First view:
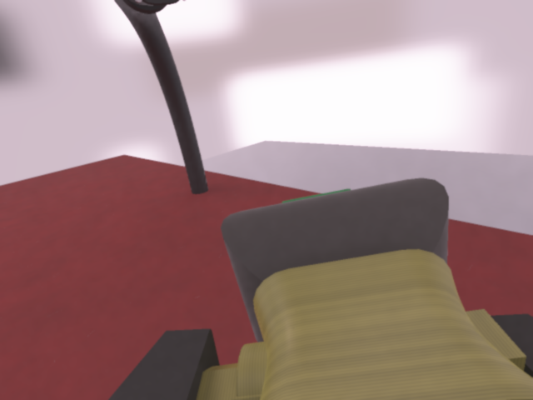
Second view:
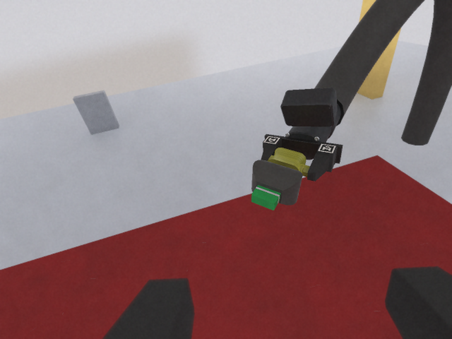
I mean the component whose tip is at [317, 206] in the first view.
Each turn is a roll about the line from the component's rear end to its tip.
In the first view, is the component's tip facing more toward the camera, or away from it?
away
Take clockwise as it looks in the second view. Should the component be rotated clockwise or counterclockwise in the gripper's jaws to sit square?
counterclockwise
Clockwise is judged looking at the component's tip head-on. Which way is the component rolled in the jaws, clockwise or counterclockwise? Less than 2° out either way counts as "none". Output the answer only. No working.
clockwise
